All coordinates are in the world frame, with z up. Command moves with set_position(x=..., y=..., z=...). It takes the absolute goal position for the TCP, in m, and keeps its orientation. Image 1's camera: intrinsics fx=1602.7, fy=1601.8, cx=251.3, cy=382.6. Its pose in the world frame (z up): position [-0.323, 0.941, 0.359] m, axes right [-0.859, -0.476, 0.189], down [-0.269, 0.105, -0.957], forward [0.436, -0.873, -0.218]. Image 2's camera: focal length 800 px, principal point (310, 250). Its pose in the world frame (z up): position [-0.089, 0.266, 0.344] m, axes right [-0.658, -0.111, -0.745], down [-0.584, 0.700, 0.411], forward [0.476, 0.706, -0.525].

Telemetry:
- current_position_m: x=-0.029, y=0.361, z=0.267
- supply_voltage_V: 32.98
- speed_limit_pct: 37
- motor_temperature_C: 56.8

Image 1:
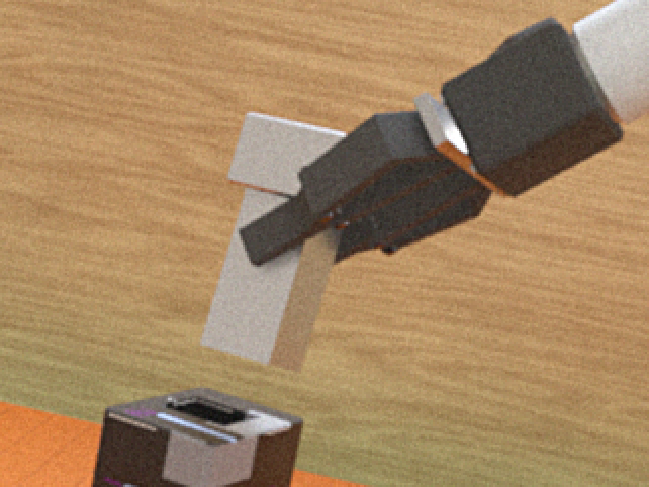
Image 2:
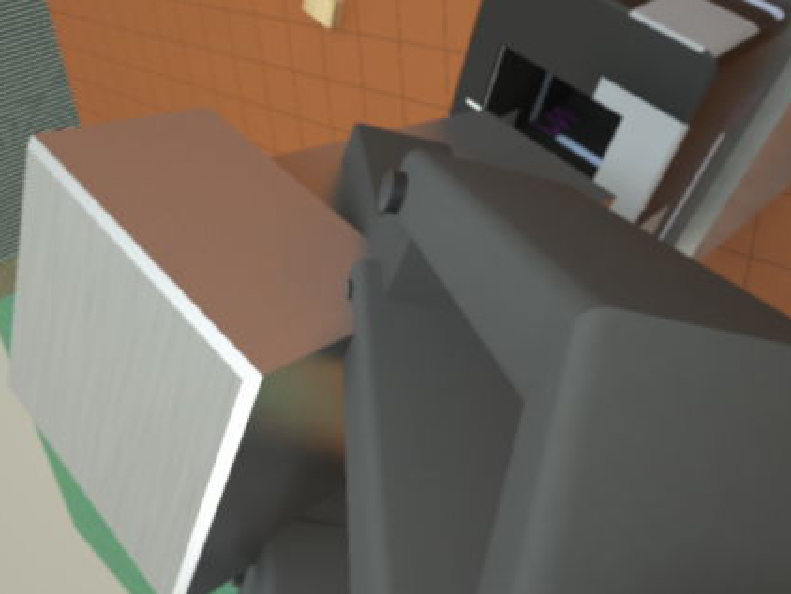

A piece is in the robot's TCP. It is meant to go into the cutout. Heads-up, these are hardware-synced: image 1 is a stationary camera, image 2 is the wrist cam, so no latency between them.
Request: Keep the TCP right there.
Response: set_position(x=-0.029, y=0.361, z=0.267)
